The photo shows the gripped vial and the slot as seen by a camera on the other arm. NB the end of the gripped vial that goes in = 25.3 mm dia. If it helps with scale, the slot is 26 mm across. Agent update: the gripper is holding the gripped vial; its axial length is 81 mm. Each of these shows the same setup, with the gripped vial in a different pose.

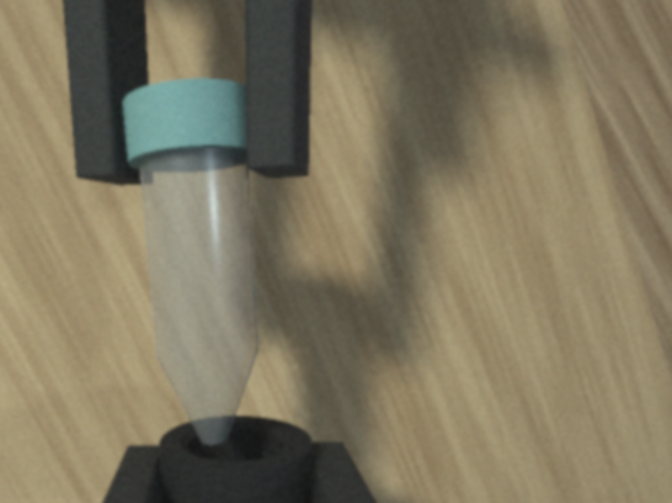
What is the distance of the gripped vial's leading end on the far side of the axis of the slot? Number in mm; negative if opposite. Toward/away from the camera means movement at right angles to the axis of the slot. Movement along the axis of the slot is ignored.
-5.2

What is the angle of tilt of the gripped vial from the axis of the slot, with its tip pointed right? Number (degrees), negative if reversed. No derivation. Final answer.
2.8

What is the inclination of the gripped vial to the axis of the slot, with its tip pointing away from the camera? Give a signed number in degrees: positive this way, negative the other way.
-3.7

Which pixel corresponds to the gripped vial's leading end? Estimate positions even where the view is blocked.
(214, 440)

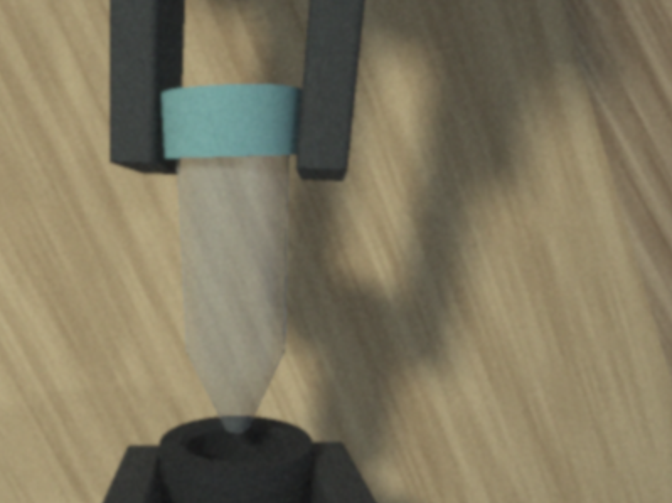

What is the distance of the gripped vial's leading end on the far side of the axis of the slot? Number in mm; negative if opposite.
3.3

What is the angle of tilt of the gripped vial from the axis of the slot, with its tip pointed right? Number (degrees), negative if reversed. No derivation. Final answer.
0.1

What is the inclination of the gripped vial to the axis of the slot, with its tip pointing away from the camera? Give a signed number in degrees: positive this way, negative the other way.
7.5

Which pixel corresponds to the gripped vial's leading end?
(236, 427)

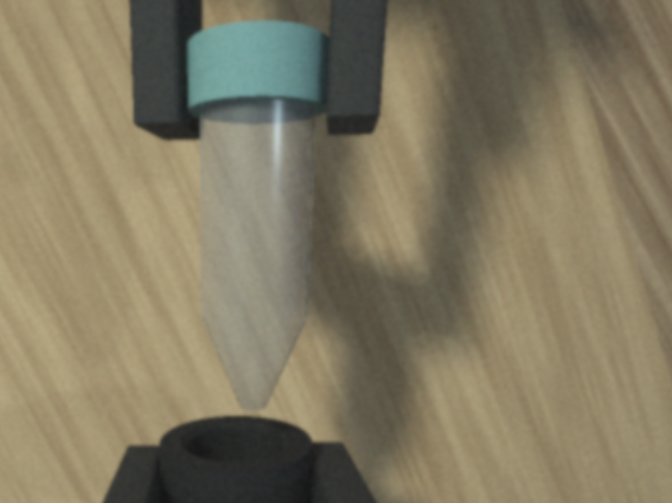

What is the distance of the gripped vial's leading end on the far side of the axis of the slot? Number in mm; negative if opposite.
-5.3

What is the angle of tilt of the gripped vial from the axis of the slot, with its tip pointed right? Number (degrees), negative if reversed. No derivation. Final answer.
-1.1

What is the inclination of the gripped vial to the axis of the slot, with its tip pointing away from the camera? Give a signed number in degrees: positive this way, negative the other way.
0.7

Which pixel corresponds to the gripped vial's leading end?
(253, 406)

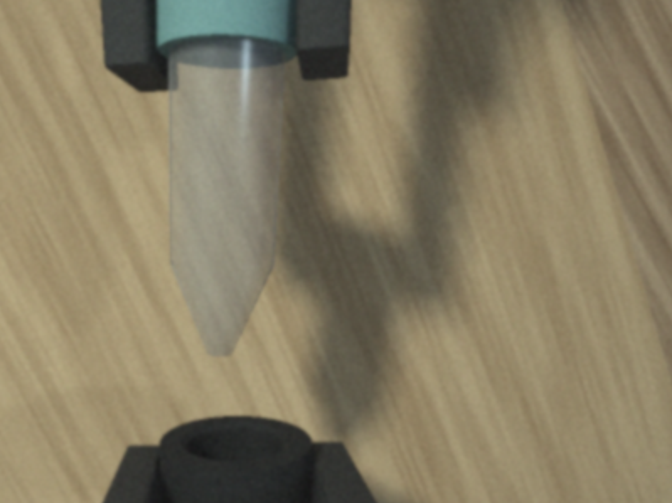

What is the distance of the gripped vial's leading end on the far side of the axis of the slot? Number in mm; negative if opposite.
0.4

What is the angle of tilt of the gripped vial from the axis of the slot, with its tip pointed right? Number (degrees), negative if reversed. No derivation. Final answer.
-2.6

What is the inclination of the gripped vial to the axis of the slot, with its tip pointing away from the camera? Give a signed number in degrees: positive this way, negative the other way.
3.8

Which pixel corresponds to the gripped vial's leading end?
(219, 353)

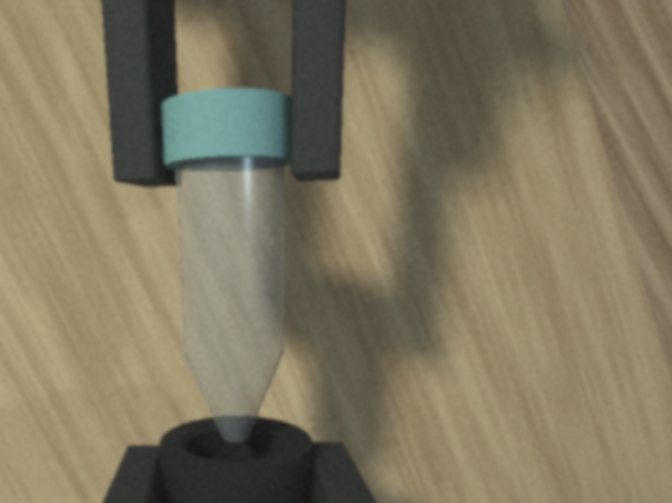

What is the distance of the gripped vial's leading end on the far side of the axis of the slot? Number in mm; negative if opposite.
-0.1

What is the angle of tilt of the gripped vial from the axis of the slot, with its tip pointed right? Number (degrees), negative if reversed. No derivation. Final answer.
0.4

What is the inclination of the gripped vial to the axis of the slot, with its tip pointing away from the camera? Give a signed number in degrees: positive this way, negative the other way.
0.1

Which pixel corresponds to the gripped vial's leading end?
(235, 437)

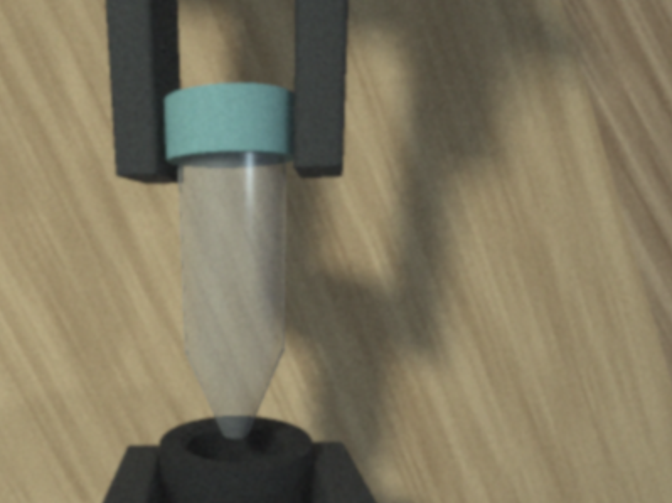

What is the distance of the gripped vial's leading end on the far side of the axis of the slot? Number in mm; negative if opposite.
0.0

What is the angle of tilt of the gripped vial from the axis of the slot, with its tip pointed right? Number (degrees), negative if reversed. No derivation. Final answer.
0.0

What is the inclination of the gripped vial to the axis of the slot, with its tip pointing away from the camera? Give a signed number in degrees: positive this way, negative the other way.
0.0

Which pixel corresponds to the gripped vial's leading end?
(235, 434)

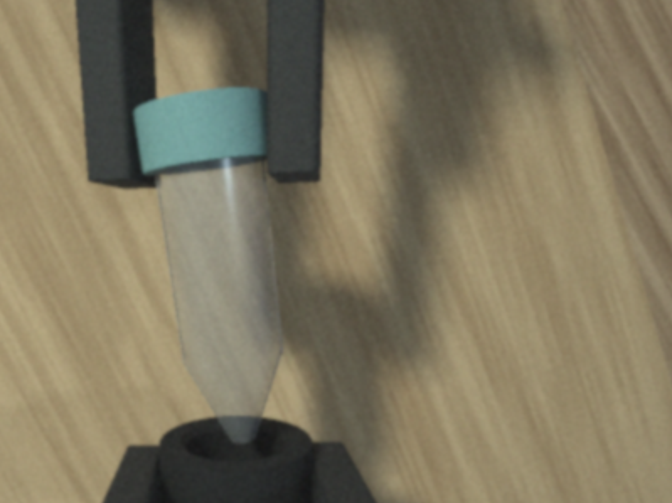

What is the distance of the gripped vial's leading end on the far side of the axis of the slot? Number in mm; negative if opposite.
-0.4

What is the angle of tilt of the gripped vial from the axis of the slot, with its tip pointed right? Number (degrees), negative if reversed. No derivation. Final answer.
6.1

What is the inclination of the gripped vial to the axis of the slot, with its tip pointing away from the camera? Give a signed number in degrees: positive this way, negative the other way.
2.4

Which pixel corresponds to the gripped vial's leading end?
(243, 438)
